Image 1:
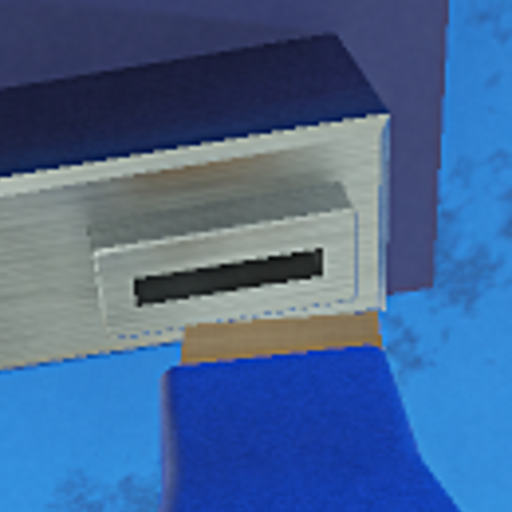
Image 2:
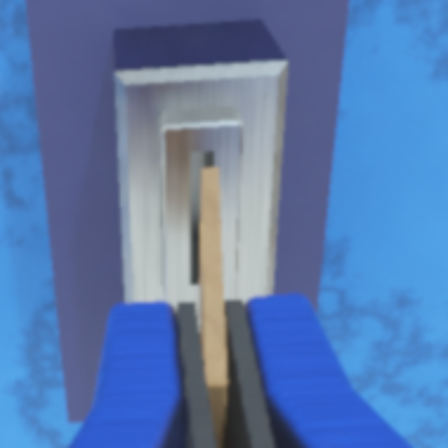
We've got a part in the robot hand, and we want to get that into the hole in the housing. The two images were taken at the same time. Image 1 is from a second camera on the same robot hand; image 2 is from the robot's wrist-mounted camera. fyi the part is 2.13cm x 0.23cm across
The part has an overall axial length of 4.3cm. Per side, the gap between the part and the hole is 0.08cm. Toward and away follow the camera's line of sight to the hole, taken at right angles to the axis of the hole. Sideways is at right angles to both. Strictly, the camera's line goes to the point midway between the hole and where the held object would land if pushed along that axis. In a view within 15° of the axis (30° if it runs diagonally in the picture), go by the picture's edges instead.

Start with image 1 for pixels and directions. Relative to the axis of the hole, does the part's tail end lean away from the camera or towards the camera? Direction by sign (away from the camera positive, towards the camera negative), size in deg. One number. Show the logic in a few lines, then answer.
Tip at (280, 326)
10 mm back along its center line: (280, 371)
If it were straight, that would be at (298, 375)
The difference has a component of 9.1 px towards the camera
At about 7.73 px/mm, that's 9.1 / 7.73 = 1.2 mm
Its tail end leans asin(1.2 / 10) = 7° that way, so its tip points away from the camera
Final answer: -7
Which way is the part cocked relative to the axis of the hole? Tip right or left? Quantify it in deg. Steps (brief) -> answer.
Tip at (280, 326)
10 mm back along its center line: (280, 371)
If it were straight, that would be at (298, 375)
The difference has a component of 15.5 px left
At about 9.62 px/mm, that's 15.5 / 9.62 = 1.6 mm
Its tail end leans asin(1.6 / 10) = 9° that way, so its tip points right
Final answer: 9° right
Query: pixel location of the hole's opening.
(228, 277)
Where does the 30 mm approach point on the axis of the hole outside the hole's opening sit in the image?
(274, 422)
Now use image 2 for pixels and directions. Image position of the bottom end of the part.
(208, 231)
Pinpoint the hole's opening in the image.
(201, 221)
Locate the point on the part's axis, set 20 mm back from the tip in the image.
(210, 320)
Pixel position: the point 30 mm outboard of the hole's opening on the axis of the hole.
(221, 313)
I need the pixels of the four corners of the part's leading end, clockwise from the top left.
(202, 167), (219, 167), (214, 289), (199, 289)
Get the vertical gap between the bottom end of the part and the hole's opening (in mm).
12.7
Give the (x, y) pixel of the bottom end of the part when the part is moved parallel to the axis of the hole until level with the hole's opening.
(201, 198)
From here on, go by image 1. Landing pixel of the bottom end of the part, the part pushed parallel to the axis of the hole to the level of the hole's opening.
(260, 271)
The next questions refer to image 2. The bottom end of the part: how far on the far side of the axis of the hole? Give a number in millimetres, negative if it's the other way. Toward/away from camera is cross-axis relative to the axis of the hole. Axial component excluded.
-3.8
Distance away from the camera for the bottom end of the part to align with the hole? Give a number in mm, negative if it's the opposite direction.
3.8
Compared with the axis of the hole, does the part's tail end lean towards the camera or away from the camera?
Away
